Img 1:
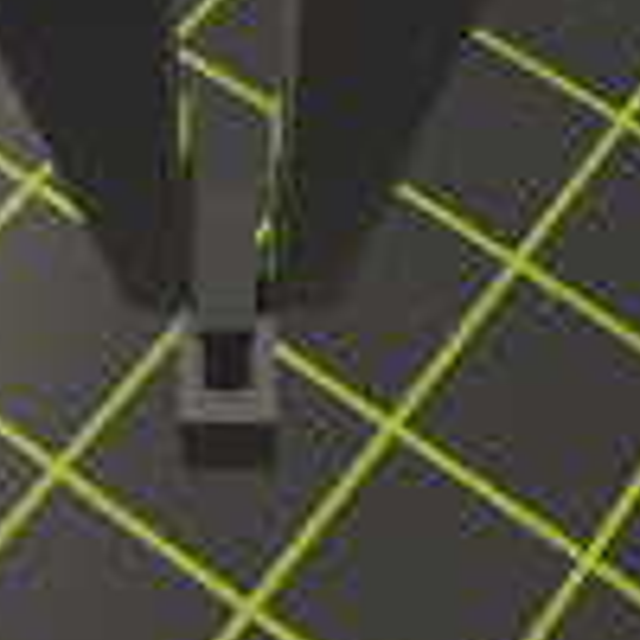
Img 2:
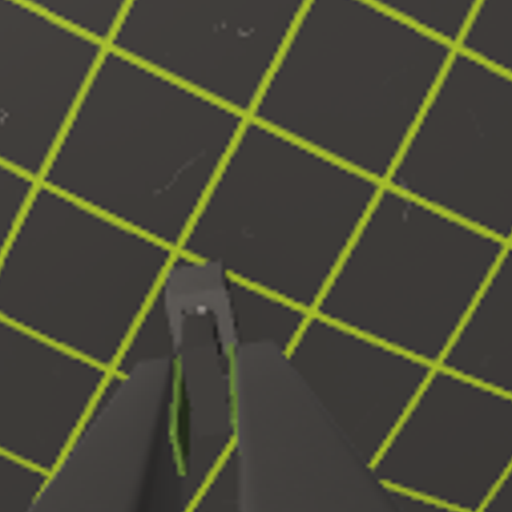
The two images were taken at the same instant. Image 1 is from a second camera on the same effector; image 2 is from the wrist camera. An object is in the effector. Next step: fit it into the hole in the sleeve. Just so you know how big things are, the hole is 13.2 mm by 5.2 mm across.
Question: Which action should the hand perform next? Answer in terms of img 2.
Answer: It's lined up and straight, so push it straight in.
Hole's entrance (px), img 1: (227, 342)
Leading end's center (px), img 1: (226, 332)
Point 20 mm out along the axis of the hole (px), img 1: (225, 244)
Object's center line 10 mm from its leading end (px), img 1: (226, 285)
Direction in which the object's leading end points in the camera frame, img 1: [-0.02, 0.42, 0.91]
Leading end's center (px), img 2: (205, 348)
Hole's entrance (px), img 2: (205, 343)
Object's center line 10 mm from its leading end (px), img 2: (206, 376)
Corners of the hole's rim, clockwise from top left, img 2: (181, 308), (214, 303), (229, 376), (197, 381)
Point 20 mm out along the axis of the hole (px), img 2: (206, 401)
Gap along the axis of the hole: 2.2 mm
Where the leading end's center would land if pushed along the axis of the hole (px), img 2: (205, 343)
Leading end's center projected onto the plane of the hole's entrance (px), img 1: (226, 342)
